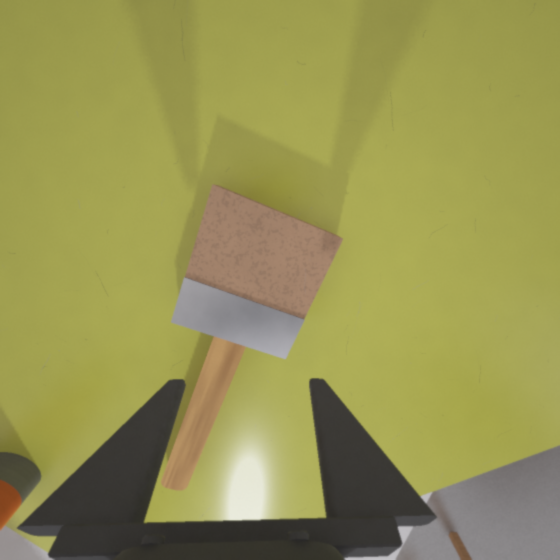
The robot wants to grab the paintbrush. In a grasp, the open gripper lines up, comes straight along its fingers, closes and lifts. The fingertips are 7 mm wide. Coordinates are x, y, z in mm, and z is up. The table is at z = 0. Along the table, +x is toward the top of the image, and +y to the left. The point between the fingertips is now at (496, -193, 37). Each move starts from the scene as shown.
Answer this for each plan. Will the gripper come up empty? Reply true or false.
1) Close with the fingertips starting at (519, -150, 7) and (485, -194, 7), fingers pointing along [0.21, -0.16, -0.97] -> false
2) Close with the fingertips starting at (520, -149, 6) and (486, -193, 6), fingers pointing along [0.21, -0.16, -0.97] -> false
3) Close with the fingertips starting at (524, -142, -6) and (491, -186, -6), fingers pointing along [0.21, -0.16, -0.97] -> true
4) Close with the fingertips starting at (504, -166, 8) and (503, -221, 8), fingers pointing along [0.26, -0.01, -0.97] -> false
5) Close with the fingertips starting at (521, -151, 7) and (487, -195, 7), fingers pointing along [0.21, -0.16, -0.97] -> false
